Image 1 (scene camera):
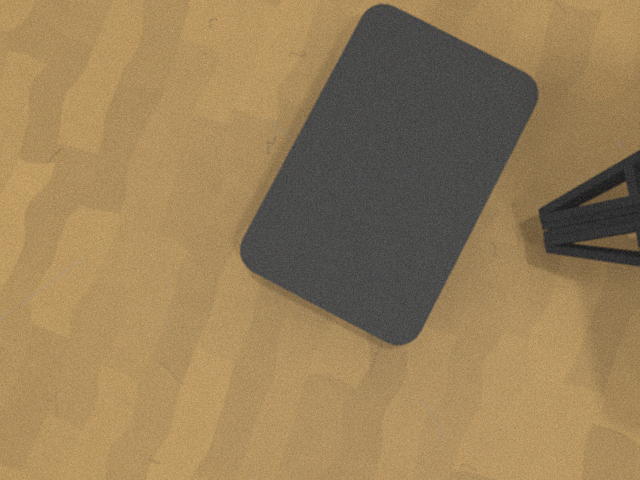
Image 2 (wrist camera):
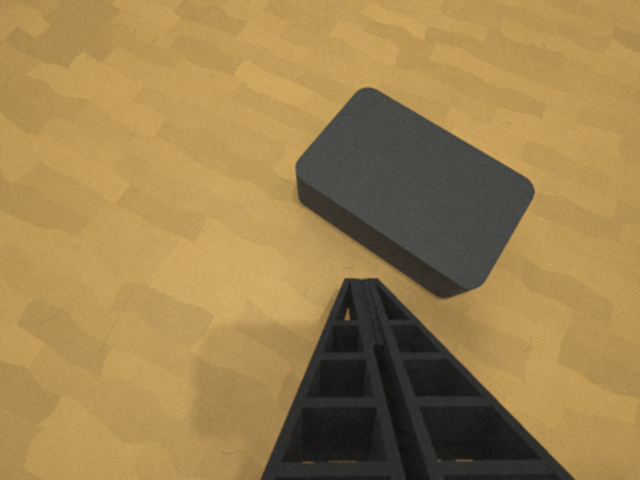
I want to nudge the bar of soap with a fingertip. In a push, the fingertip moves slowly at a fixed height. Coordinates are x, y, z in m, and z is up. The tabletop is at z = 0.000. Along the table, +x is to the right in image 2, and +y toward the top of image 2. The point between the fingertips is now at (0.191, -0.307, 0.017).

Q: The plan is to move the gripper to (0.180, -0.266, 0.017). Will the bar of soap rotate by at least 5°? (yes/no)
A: yes

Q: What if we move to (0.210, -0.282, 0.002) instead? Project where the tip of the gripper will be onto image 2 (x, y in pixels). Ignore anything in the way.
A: (398, 238)

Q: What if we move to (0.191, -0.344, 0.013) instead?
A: (362, 400)

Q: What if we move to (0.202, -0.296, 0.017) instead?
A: (388, 262)

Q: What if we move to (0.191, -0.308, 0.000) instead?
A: (354, 300)

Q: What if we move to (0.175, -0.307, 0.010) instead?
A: (315, 293)
